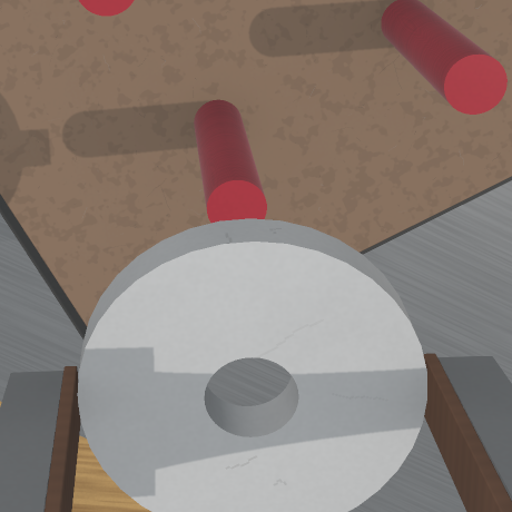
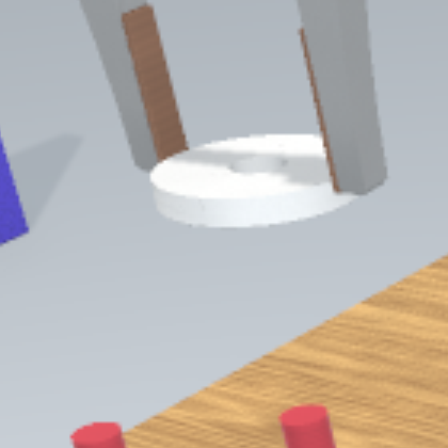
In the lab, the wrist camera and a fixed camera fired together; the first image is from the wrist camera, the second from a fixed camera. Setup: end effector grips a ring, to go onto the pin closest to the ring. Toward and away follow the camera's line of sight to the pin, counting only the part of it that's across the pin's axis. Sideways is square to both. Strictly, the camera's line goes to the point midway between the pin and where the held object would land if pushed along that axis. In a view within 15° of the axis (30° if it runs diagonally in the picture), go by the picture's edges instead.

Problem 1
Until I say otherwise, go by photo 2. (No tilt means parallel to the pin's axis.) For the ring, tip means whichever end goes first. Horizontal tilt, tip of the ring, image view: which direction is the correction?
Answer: Right
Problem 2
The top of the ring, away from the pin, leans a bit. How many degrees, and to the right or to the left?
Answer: 3° to the right
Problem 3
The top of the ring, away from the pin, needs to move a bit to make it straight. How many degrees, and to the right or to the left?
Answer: 3° to the left
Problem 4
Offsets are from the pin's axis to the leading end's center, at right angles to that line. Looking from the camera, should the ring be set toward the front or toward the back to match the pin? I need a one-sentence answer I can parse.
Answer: It should be set toward the back.
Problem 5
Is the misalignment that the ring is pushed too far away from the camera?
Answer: No
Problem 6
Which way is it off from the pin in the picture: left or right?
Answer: Right
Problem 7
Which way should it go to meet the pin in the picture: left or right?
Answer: Left
